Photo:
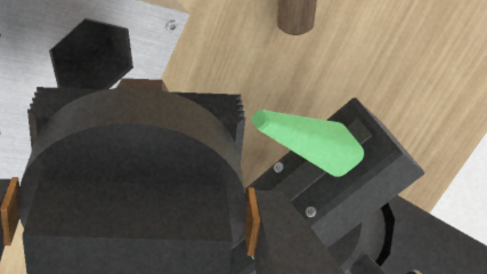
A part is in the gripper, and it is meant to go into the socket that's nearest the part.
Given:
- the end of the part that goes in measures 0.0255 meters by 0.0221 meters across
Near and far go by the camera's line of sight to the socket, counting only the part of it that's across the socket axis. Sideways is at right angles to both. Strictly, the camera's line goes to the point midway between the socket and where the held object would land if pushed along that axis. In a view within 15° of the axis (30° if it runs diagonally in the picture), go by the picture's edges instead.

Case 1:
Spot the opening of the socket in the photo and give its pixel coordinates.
(92, 59)
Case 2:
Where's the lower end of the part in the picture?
(141, 108)
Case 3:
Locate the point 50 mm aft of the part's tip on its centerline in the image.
(134, 196)
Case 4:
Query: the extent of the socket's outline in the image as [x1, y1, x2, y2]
[53, 22, 130, 93]
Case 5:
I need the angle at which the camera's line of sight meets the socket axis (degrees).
35°
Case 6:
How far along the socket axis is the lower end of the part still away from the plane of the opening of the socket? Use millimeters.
22.5 mm
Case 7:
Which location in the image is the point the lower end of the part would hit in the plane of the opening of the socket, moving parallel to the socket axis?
(118, 72)
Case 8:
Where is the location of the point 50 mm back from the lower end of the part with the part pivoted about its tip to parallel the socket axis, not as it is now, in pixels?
(207, 209)
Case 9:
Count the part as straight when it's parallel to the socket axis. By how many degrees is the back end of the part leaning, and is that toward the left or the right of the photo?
17°, toward the left.
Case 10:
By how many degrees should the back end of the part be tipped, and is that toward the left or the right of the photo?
17°, toward the right.
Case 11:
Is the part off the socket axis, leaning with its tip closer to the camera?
no
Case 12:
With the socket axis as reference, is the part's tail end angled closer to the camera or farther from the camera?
closer
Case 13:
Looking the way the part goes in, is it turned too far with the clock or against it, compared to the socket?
Against it
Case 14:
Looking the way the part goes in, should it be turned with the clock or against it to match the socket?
With it
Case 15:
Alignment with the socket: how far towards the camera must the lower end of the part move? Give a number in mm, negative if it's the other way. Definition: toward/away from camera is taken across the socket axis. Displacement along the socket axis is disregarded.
+10.4
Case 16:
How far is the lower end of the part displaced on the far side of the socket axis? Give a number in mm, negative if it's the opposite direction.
+10.4
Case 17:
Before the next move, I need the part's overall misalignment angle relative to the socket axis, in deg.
25°
